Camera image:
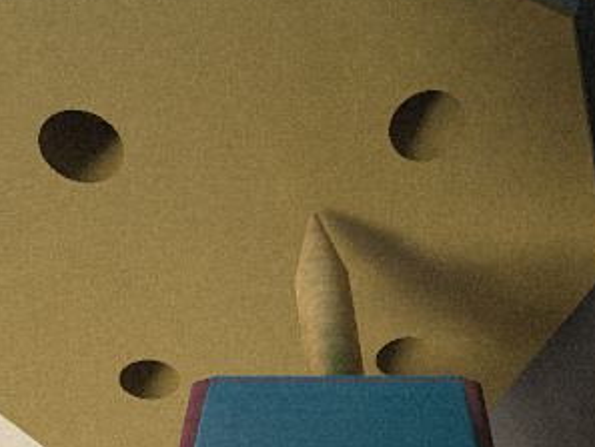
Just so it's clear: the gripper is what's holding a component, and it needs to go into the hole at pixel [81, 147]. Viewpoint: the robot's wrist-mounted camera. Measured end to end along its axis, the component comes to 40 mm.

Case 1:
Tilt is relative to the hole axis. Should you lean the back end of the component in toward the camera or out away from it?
toward

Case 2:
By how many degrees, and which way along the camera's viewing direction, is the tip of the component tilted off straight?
14° toward the camera

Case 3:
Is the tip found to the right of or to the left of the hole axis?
Right

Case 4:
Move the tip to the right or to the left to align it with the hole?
Left

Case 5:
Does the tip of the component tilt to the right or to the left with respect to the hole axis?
Left

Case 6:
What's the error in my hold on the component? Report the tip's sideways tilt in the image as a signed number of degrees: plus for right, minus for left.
-3°

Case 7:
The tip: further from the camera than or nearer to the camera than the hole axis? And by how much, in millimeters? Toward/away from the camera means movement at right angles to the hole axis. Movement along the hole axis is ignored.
Further, 4.6 mm

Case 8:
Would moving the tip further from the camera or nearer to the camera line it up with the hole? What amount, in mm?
Nearer, 4.6 mm

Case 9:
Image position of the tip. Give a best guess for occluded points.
(313, 215)

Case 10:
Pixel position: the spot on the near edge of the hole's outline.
(78, 109)

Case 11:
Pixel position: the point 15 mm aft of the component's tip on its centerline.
(329, 331)

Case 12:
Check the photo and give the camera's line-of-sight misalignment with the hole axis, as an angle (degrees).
31 deg

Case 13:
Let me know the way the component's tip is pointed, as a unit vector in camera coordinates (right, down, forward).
[-0.12, -0.85, 0.51]

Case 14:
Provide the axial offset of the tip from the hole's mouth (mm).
2.3 mm

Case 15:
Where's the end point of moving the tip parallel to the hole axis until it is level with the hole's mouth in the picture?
(311, 204)

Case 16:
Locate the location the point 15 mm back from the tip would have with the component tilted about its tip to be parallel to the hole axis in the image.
(328, 306)

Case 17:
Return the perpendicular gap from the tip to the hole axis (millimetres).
24.8 mm
